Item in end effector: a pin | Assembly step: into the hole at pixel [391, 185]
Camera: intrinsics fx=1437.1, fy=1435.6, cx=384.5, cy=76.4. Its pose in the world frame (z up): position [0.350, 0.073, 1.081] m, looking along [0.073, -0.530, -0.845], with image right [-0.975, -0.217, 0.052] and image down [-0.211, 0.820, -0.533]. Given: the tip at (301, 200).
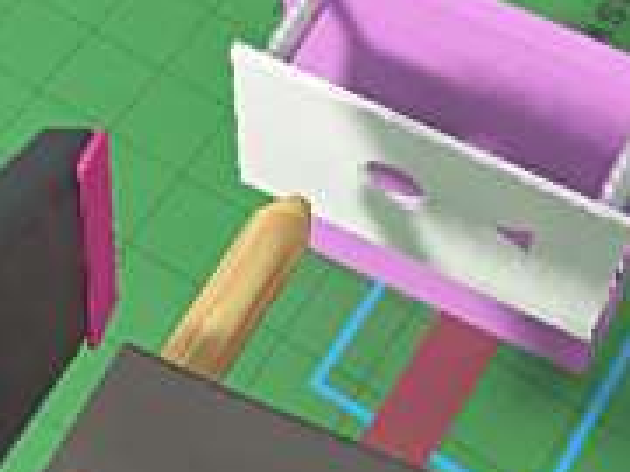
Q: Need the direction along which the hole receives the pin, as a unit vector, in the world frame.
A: [-0.23, -0.97, 0.00]
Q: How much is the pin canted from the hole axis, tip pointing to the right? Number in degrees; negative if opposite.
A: +3
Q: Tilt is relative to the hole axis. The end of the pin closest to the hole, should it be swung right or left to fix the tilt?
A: It should be swung left.
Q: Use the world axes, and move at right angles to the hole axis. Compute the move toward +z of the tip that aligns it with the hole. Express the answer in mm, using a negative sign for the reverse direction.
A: -7.5
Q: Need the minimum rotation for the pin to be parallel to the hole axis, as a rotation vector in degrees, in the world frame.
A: [0, 0, 3]
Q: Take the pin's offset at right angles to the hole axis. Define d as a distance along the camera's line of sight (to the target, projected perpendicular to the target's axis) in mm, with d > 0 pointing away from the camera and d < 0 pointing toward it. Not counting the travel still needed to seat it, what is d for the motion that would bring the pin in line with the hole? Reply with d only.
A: 5.2
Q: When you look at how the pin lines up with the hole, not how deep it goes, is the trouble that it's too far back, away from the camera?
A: No
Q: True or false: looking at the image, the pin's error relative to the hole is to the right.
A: False
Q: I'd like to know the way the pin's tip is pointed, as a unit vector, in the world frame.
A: [-0.28, -0.96, 0.01]
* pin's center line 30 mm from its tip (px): (203, 350)
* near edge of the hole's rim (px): (399, 173)
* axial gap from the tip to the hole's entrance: 13.1 mm
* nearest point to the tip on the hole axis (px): (357, 247)
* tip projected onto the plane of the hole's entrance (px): (337, 139)
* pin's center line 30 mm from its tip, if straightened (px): (211, 354)
